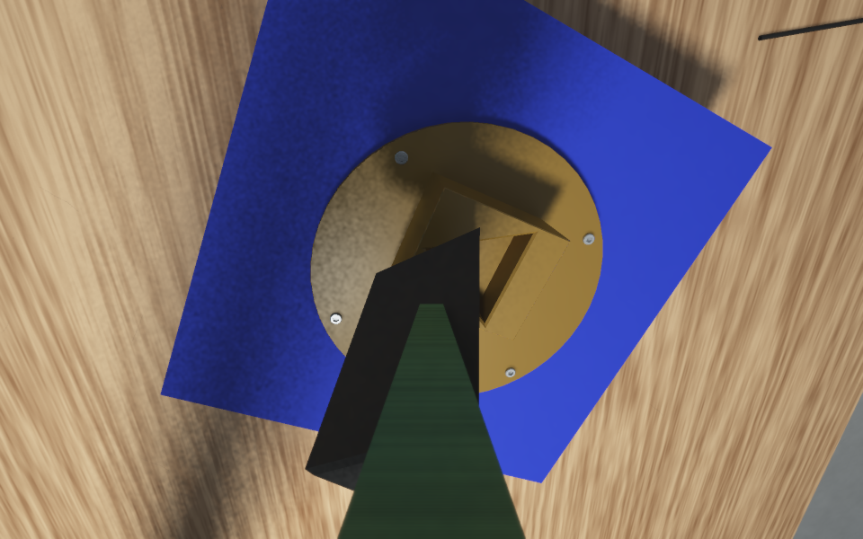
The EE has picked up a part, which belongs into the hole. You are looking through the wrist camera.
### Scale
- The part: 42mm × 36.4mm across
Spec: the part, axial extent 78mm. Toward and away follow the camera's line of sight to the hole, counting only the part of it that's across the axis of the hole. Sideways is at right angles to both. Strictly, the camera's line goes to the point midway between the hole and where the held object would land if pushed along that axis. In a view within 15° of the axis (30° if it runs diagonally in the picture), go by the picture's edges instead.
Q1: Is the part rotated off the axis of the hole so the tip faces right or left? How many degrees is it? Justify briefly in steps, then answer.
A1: Tip at (442, 275)
10 mm back along its center line: (440, 291)
If it were straight, that would be at (447, 286)
The difference has a component of 8.3 px left
At about 2.91 px/mm, that's 8.3 / 2.91 = 2.9 mm
Its tail end leans asin(2.9 / 10) = 17° that way, so its tip points right
=> right, 17°

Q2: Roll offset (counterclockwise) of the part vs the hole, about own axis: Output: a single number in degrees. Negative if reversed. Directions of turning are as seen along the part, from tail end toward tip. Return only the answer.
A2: 24

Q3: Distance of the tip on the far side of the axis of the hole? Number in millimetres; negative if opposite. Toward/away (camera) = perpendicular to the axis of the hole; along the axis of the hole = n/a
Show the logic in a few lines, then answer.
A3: Tip at (442, 275), hole at (482, 270)
Gap along the axis ≈ 17.3 mm
Pushed straight in, it lands at (435, 258)
Its miss has a component of 32.6 px towards the camera
Scale that way ≈ 2.23 px/mm
Offset = 32.6 / 2.23 = 14.6 mm
=> -14.6

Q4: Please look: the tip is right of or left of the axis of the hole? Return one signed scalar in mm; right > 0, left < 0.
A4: -14.4

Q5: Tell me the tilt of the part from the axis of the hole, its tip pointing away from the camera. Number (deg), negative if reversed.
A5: -4

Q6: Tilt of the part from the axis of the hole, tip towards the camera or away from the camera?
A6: towards
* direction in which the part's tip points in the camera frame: [0.10, -0.56, 0.83]
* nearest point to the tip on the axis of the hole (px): (493, 288)
